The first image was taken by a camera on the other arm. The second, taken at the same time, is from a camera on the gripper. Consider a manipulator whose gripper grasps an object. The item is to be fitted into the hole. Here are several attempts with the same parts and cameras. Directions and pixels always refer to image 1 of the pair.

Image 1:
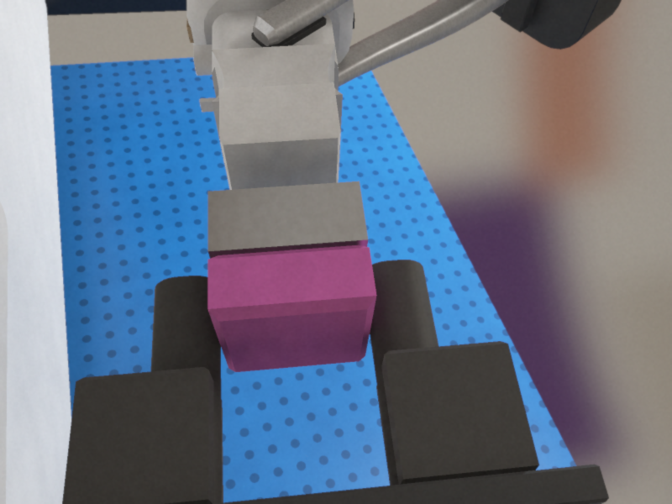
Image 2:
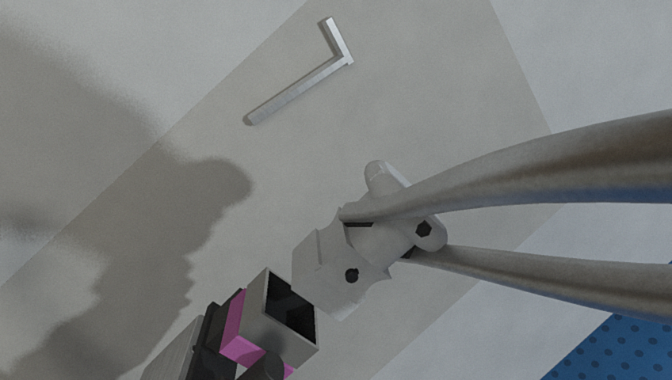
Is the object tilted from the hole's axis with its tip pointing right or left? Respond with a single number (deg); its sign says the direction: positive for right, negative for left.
0.0
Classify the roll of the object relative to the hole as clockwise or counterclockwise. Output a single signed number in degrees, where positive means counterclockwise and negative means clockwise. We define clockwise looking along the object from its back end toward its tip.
0.0
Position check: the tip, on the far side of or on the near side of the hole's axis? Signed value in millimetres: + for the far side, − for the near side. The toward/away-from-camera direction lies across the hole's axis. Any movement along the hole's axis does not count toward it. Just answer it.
0.0
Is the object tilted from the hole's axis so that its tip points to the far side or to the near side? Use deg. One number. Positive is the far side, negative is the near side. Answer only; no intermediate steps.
0.0
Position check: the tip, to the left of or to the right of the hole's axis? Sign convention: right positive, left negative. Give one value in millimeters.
0.0
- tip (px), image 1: (283, 176)
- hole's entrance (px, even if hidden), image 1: (287, 227)
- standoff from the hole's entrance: 14.0 mm

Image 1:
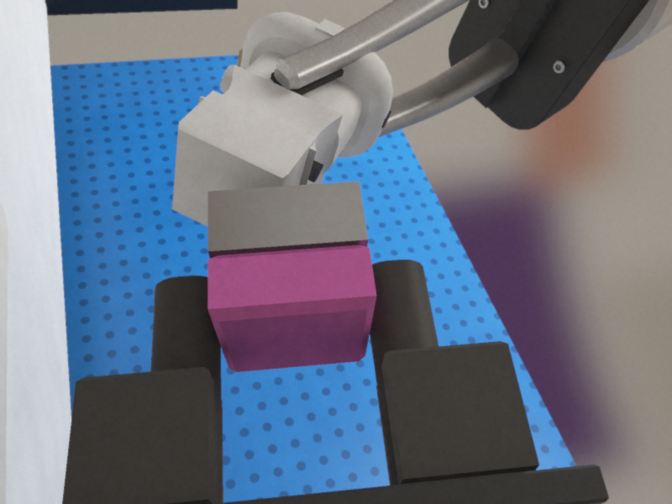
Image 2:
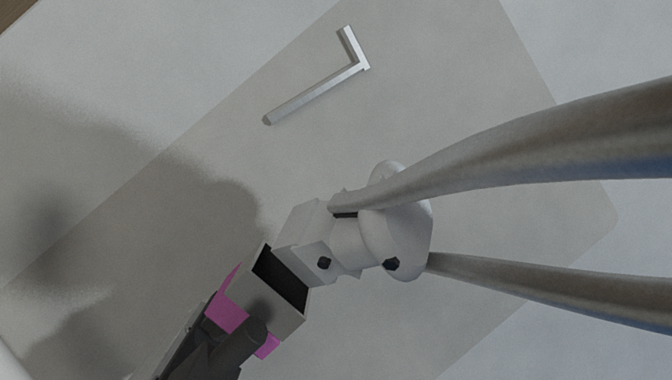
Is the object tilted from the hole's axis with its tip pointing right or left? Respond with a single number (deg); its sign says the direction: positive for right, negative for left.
-28.4
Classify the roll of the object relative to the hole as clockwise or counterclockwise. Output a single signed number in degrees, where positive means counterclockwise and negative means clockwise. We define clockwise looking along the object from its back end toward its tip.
11.3
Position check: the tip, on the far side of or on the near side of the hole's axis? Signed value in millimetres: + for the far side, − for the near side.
-0.4
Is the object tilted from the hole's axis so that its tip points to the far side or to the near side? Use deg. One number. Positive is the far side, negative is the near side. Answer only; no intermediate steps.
-14.8
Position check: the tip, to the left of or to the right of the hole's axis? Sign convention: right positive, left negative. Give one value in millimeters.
-13.8
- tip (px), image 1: (223, 194)
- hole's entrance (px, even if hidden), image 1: (287, 227)
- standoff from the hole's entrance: 9.0 mm
